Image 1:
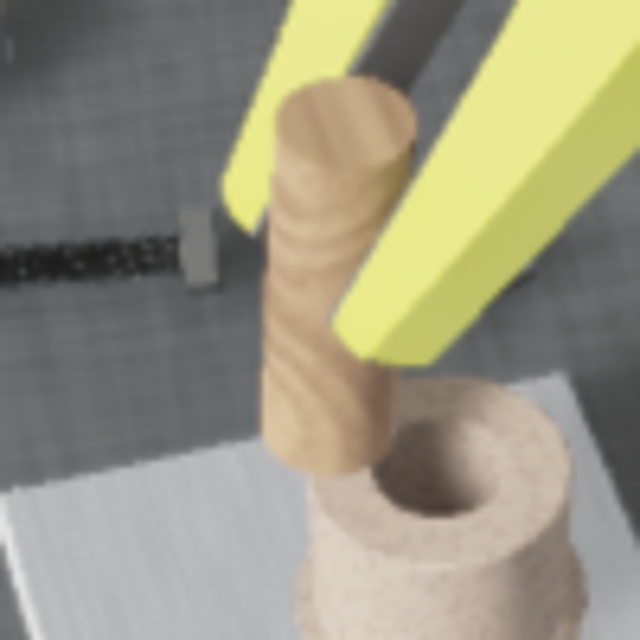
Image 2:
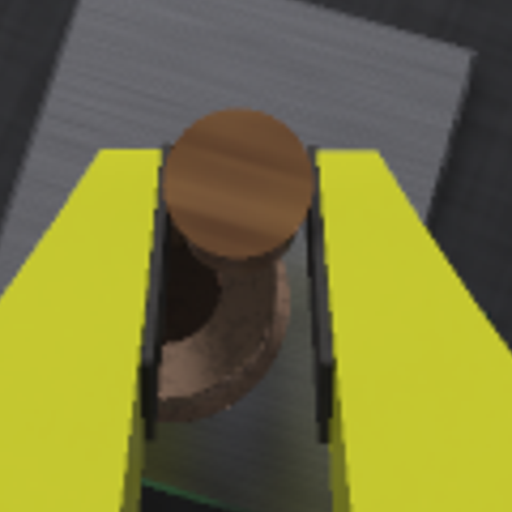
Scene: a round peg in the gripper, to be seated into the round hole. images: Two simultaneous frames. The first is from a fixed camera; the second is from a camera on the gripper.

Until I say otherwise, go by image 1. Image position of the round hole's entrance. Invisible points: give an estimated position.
[439, 467]

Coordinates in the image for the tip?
[328, 429]

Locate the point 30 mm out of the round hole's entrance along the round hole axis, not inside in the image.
[436, 263]

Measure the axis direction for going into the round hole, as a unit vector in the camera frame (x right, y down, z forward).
[0.03, 0.61, 0.79]

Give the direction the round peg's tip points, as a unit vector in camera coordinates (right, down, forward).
[-0.04, 0.64, 0.77]

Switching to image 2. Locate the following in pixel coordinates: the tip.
[239, 215]

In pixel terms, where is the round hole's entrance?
[160, 283]

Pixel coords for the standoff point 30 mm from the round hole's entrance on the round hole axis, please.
[147, 251]

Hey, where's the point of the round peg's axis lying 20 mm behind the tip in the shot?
[238, 201]

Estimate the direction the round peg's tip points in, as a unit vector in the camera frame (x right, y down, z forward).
[0.01, 0.20, 0.98]

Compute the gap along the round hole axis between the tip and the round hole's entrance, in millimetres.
2.3

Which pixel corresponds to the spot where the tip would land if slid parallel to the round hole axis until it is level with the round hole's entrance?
[239, 218]

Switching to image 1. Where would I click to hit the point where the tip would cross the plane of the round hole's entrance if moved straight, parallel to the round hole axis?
[329, 444]

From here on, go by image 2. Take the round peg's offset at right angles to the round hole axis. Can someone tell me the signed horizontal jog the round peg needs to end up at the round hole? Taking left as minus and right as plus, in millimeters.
-9.5 mm

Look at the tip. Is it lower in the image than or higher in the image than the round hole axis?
Higher

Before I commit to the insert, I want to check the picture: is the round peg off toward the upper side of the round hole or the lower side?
It's off toward the upper side in the picture.

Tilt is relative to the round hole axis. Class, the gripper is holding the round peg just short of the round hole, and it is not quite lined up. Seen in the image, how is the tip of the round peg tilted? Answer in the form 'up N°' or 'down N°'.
up 5°

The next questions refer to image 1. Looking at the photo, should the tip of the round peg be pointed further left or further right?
It should be pointed further right.

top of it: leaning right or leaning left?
right
